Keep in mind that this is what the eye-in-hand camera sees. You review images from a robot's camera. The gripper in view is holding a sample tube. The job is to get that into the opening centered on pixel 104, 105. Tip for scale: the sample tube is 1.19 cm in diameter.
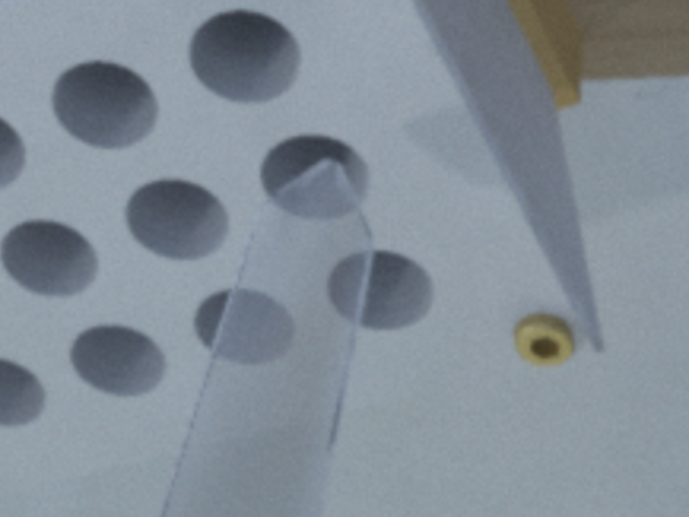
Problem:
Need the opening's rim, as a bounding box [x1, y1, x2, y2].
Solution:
[51, 60, 158, 149]
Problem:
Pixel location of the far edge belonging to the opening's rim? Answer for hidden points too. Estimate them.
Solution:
(99, 147)
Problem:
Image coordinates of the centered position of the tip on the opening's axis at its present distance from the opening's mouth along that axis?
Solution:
(88, 164)
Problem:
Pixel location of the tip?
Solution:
(330, 171)
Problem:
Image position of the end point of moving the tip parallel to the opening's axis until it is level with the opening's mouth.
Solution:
(332, 111)
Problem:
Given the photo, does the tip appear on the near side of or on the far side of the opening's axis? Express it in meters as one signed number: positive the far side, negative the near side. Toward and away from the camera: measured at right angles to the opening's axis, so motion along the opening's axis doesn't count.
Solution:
-0.0052
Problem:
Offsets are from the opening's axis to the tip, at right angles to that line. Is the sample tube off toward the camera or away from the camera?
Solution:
toward the camera
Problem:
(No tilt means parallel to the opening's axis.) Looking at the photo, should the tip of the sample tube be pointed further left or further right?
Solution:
It should be pointed further left.
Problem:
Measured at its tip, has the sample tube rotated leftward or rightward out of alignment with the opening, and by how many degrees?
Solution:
Rightward, 8°
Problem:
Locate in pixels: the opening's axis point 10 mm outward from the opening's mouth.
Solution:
(88, 162)
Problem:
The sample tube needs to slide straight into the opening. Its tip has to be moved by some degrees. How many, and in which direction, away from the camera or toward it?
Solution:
2 degrees, toward the camera.
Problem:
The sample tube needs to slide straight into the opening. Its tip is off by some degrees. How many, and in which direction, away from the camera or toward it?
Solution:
2 degrees, away from the camera.
